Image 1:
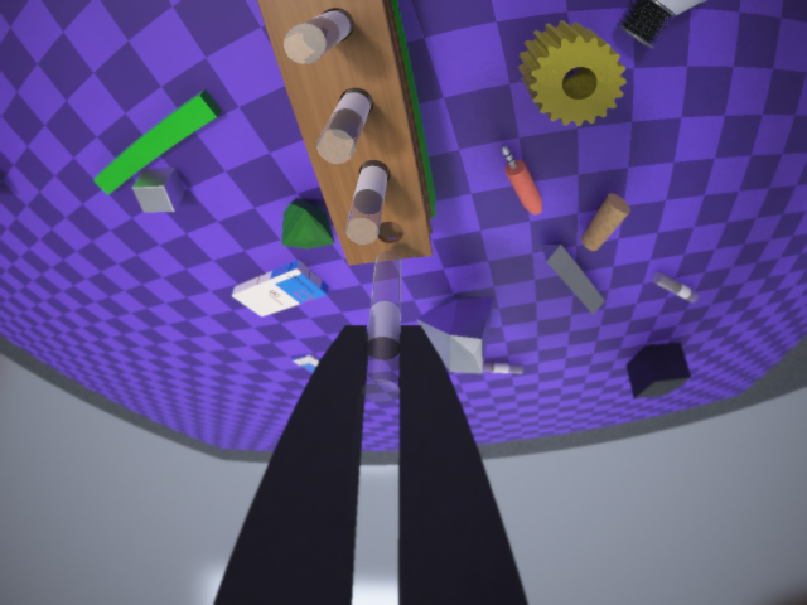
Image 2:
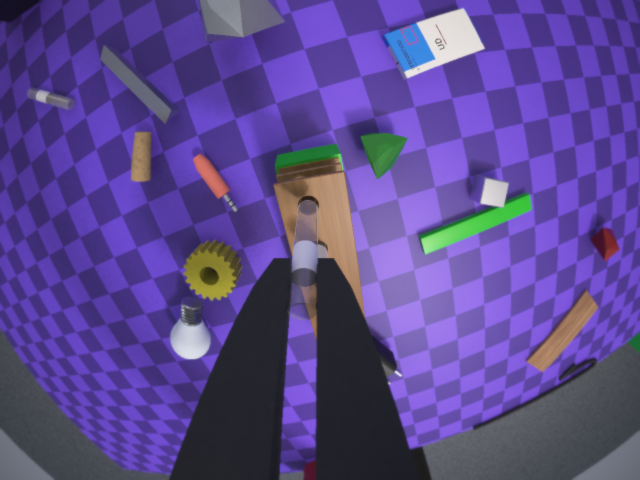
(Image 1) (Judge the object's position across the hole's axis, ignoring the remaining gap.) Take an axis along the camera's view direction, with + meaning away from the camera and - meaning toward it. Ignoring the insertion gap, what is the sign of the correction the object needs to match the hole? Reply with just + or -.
-
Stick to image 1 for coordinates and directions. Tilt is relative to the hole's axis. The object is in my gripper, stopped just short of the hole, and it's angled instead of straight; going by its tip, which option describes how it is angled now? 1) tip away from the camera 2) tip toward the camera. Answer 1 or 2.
1
